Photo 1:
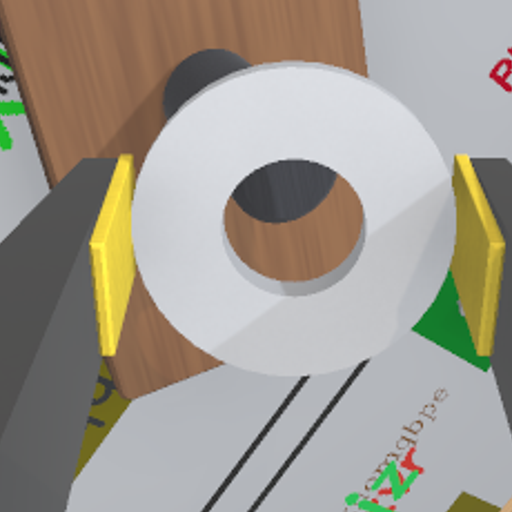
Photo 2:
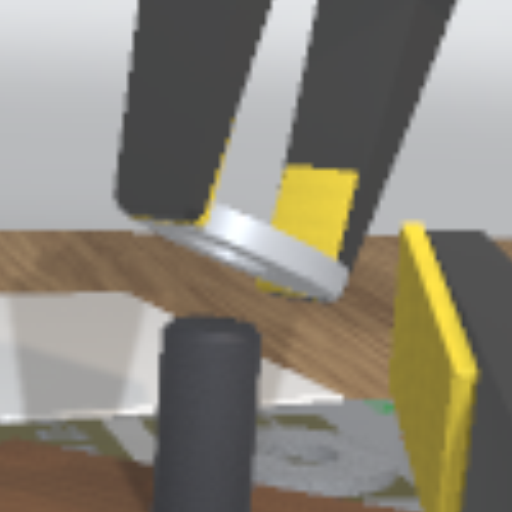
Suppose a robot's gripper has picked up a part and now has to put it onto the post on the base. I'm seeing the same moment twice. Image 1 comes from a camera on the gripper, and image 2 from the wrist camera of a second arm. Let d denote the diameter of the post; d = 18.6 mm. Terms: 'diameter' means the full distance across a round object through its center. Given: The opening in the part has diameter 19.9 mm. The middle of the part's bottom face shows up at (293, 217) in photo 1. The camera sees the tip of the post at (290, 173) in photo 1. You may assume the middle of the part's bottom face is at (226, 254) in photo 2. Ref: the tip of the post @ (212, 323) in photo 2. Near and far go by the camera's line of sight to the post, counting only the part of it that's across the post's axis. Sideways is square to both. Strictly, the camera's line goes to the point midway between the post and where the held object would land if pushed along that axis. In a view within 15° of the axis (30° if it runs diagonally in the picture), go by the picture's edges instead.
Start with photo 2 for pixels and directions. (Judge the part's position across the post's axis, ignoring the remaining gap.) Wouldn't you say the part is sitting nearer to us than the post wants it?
No

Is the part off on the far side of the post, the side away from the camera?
Yes

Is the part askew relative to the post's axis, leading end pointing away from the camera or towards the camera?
towards

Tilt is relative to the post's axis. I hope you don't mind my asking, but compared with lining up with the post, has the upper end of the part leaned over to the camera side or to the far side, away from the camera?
Far side

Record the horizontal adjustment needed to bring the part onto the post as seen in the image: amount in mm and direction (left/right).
2 mm left

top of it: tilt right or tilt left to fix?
left

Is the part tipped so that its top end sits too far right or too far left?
right
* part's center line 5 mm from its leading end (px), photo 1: (293, 228)
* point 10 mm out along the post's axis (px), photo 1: (317, 199)
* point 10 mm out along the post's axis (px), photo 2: (215, 270)
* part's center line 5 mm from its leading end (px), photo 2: (236, 229)
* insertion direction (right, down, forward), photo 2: [-0.05, 0.98, 0.19]
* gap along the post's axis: 12 mm
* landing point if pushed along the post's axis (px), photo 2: (222, 319)
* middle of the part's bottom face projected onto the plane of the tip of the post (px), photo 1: (261, 183)

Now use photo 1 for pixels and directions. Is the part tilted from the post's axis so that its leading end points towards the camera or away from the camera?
away

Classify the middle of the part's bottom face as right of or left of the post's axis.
left

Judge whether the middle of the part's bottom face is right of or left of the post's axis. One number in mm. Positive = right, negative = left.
-4
